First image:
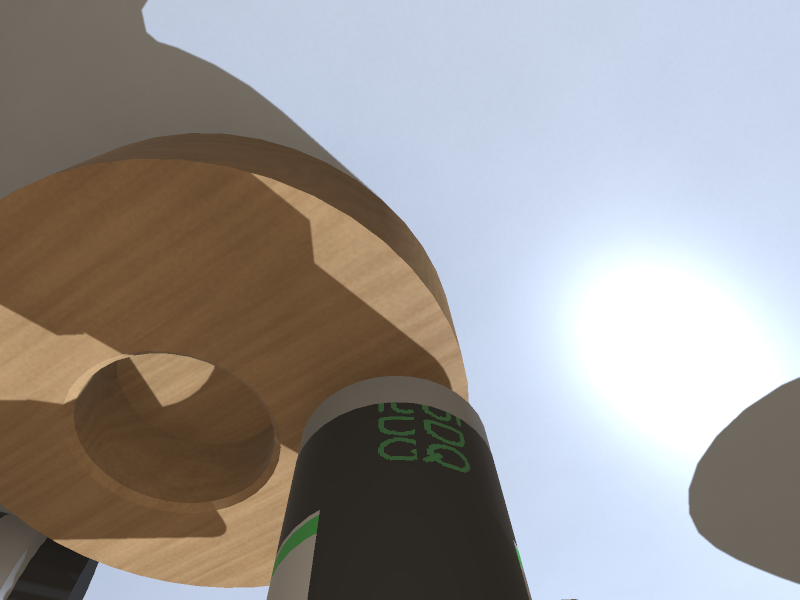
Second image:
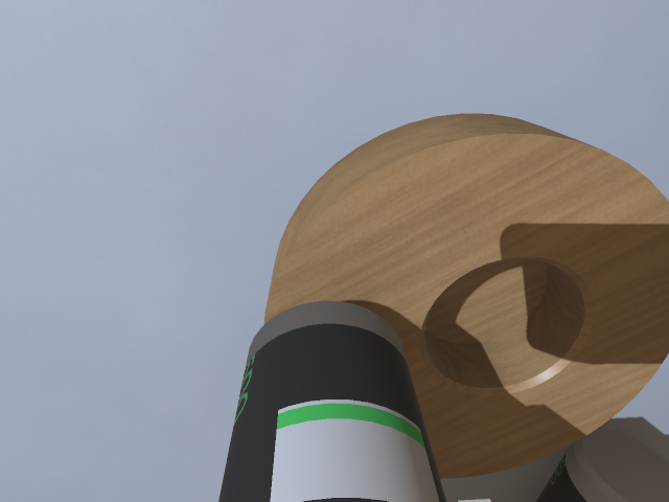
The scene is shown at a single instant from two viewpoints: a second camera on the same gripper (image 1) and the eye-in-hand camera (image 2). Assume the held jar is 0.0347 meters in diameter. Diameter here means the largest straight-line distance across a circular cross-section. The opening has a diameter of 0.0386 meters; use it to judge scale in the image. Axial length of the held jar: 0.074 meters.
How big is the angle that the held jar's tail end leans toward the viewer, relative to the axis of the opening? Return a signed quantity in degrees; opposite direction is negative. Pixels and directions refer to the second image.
-1.5
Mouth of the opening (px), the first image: (174, 439)
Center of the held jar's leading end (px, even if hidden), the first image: (394, 446)
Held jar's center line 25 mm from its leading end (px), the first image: (397, 567)
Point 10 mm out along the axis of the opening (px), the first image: (153, 479)
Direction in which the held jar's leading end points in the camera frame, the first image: [-0.03, -0.44, 0.90]
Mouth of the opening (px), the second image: (506, 333)
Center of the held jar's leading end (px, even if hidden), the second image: (326, 358)
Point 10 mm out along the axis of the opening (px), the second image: (525, 362)
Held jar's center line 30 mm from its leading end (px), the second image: (331, 489)
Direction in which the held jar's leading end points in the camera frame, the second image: [-0.05, -0.48, 0.88]
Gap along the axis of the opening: 5.2 mm
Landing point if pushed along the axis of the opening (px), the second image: (325, 343)
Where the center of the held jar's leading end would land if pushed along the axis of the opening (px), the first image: (393, 427)
